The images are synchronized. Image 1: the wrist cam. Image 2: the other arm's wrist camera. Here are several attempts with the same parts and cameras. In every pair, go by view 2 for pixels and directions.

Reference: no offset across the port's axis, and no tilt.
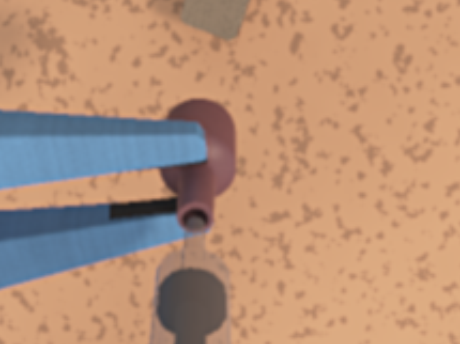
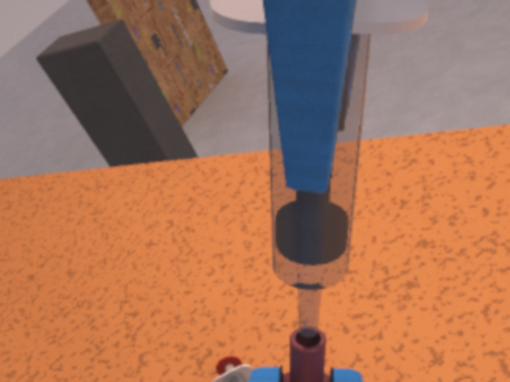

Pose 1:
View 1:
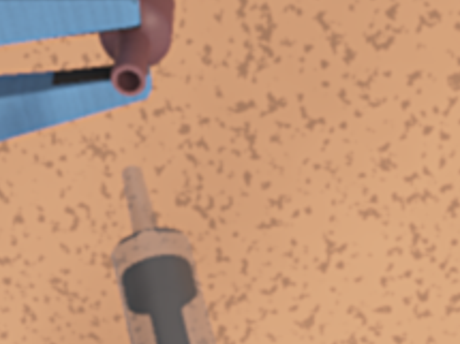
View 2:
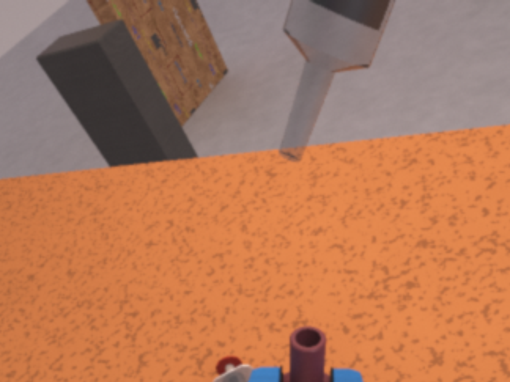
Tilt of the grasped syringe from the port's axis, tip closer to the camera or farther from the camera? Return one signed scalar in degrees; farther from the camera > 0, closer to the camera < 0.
-13
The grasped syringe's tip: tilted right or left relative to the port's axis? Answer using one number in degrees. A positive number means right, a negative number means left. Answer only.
-19
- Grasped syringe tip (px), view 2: [289, 157]
